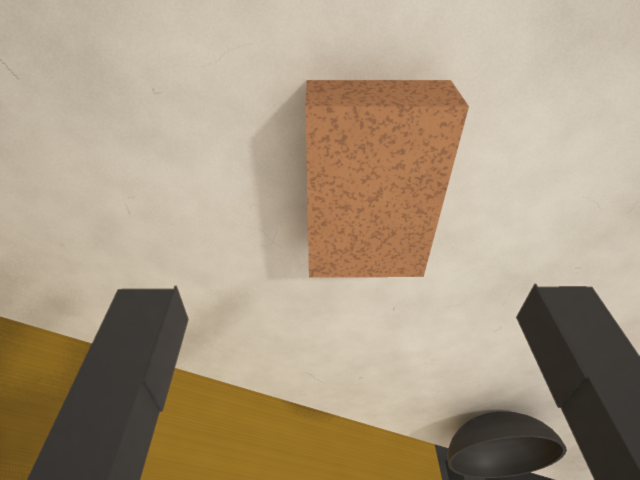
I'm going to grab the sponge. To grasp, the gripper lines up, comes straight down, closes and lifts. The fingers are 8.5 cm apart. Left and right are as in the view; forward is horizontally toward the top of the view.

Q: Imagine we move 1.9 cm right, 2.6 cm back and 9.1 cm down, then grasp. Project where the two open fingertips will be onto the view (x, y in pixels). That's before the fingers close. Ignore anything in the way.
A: (284, 182) and (467, 182)

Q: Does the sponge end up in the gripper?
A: Yes.
